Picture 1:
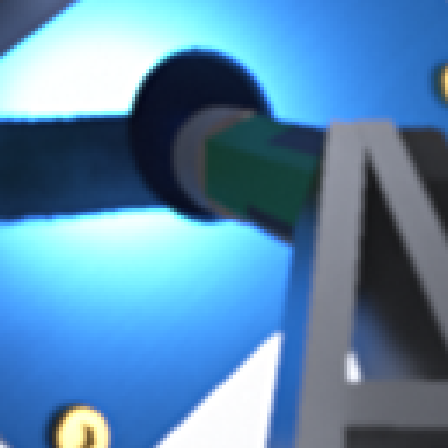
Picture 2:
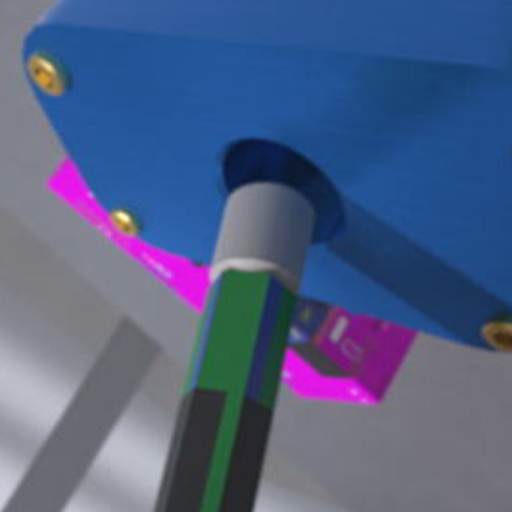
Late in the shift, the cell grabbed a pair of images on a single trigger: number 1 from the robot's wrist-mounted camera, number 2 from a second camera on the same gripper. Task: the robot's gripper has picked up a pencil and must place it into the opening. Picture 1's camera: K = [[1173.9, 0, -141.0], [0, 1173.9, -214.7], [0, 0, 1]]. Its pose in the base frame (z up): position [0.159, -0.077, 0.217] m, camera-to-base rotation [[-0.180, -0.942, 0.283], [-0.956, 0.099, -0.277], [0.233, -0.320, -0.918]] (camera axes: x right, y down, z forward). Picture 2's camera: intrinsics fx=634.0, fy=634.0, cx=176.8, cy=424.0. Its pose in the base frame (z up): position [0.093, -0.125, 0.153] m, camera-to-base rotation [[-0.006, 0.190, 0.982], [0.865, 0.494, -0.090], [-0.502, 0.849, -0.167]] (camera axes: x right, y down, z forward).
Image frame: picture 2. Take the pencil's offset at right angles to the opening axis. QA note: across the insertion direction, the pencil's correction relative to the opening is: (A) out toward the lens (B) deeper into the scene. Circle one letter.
B
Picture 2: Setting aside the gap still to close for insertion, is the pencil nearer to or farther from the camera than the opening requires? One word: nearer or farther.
nearer
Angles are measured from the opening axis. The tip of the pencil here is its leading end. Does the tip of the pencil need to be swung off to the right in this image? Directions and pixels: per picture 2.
Yes.
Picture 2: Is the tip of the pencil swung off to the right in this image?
No.
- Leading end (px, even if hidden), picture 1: [221, 158]
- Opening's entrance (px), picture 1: [203, 133]
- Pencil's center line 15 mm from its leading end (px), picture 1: [272, 177]
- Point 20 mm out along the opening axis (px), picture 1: [349, 139]
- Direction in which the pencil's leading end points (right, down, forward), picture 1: [0.04, 0.22, 0.98]
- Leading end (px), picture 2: [272, 204]
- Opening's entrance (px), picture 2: [277, 199]
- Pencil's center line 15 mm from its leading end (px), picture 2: [241, 338]
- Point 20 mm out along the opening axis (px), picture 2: [177, 350]
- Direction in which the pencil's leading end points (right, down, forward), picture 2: [0.23, -0.94, 0.25]
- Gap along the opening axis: 2 mm
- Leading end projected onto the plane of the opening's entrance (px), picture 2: [282, 188]
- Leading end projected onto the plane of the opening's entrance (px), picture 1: [207, 157]
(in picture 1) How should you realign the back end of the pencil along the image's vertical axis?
Tilt it up
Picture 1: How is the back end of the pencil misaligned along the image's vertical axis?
Tilted down
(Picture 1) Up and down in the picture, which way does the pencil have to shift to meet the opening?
Up
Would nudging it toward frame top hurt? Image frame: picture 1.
No
